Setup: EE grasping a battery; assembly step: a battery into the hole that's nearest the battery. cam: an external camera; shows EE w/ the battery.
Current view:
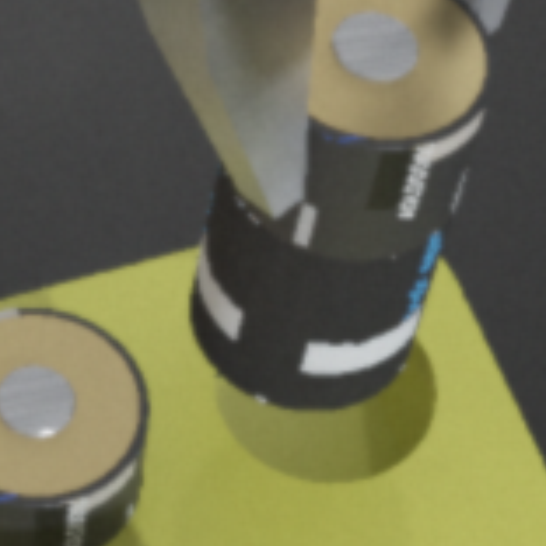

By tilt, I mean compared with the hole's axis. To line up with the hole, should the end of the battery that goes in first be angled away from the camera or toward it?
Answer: away
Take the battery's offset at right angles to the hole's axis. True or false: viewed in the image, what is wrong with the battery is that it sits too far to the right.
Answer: False
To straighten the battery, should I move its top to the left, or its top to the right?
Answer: Top to the left
